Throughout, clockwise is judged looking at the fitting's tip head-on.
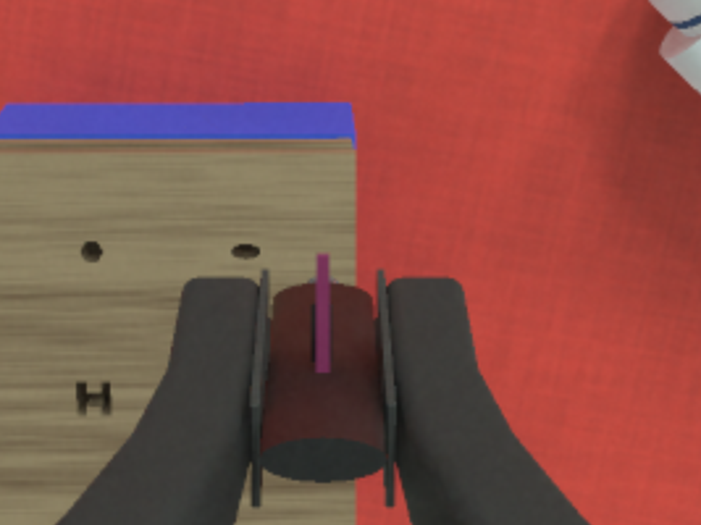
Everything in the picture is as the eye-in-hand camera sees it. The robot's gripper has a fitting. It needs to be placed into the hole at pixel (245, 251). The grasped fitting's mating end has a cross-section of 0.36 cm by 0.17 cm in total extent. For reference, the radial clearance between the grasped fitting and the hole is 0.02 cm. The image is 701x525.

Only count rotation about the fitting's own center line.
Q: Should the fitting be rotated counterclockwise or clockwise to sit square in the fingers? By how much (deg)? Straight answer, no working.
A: 0.0 degrees
